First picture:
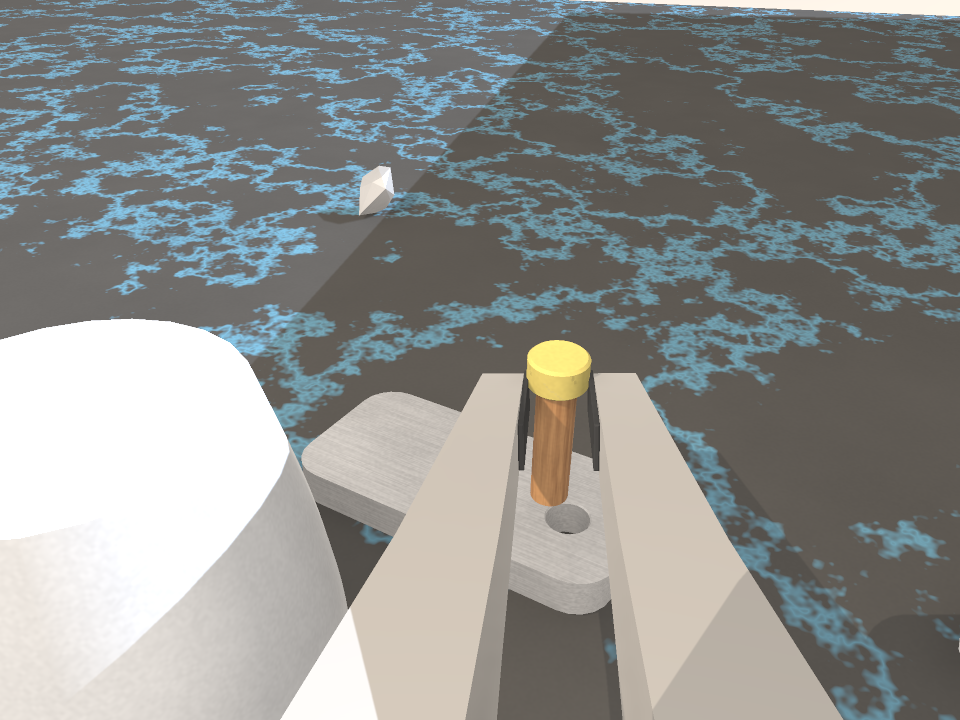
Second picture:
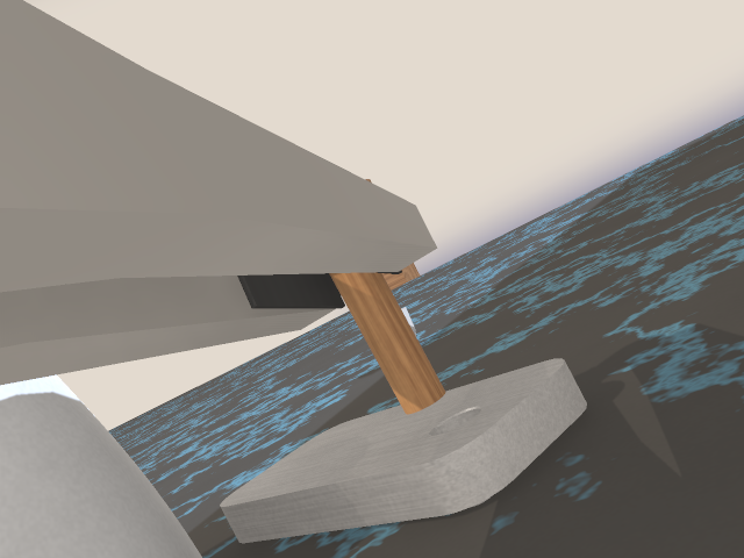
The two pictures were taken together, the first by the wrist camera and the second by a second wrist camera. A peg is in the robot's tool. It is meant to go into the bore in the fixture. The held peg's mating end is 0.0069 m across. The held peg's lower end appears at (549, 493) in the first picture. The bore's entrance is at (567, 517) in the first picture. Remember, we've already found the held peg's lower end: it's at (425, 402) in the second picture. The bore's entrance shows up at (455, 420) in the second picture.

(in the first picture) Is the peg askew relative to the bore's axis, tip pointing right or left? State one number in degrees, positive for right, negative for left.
0
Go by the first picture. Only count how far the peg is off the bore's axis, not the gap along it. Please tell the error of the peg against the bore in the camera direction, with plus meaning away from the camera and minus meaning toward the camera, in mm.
+2 mm
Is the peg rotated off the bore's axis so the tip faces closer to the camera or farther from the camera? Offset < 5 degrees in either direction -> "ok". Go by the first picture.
ok
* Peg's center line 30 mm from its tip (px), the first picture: (559, 358)
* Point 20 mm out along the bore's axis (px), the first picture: (575, 430)
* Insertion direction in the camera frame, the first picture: [-0.01, 0.85, 0.52]
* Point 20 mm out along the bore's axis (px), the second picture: (392, 300)
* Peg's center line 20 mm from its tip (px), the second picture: (362, 286)
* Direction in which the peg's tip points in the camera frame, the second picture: [0.48, 0.88, 0.06]
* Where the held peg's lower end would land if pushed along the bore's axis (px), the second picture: (437, 425)
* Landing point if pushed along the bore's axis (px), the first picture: (547, 509)
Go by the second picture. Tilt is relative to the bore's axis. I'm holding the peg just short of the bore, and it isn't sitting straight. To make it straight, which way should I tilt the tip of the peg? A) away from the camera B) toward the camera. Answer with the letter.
B
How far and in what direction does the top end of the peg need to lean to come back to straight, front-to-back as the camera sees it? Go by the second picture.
3° away from the camera
